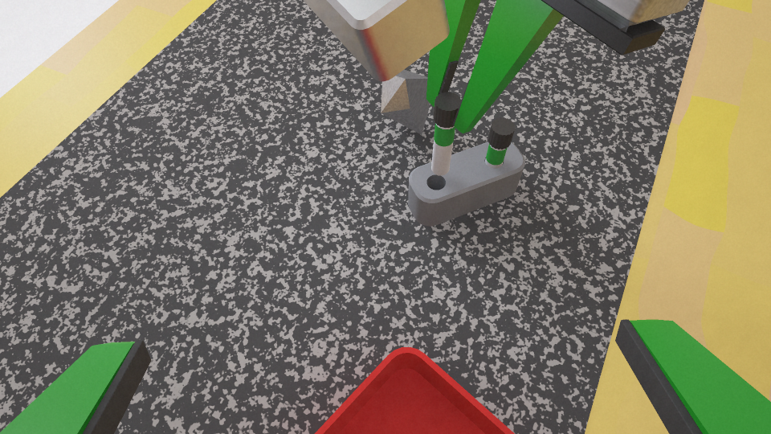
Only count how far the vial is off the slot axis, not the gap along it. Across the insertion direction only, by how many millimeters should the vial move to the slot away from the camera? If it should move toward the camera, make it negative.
-4.9 mm
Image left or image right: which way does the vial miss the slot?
Image right
